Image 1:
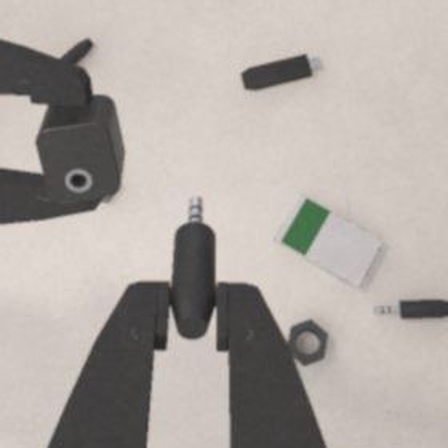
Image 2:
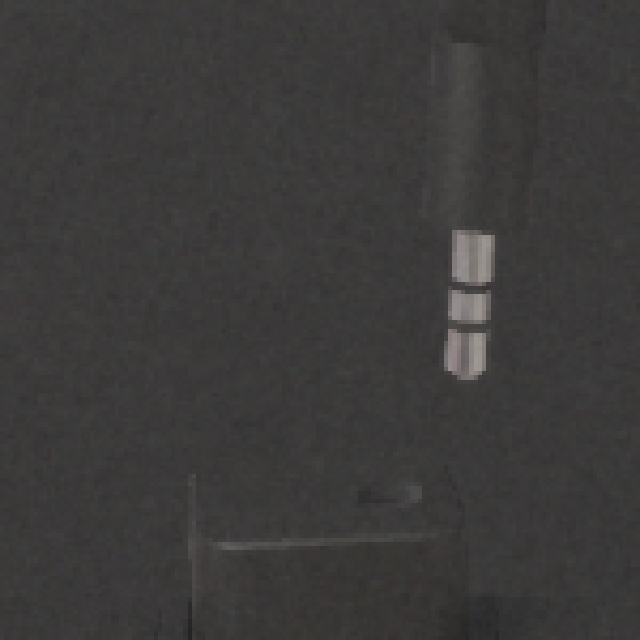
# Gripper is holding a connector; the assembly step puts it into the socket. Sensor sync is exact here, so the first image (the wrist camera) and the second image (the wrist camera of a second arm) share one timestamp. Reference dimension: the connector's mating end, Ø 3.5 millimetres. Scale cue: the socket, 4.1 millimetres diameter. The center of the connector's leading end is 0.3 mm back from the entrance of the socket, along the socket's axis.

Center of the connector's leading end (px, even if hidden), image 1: (196, 200)
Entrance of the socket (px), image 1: (78, 180)
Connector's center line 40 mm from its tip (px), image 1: (192, 322)
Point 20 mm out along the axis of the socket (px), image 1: (67, 228)
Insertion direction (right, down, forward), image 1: [-0.06, -0.38, 0.92]
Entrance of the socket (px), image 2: (382, 495)
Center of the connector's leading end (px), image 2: (464, 373)
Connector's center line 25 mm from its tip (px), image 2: (484, 92)
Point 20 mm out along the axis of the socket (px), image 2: (377, 234)
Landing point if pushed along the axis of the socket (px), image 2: (464, 376)
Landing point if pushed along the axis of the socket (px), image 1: (196, 200)
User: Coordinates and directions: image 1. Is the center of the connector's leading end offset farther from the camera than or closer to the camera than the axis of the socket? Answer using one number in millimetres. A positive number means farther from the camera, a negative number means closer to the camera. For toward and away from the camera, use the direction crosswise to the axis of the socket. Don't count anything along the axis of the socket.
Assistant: 3
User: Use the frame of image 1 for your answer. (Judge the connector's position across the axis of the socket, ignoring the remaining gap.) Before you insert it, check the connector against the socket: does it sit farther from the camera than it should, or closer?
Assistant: Farther
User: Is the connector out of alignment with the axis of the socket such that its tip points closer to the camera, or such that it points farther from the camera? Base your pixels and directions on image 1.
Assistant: Closer
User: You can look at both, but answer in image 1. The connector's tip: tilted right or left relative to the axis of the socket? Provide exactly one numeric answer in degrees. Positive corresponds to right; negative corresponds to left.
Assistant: 1
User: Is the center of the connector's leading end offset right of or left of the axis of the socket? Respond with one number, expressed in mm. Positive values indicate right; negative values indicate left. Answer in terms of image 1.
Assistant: 28
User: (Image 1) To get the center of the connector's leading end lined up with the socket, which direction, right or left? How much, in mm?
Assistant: Left, 28 mm
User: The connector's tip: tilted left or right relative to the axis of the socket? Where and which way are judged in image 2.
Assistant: Left
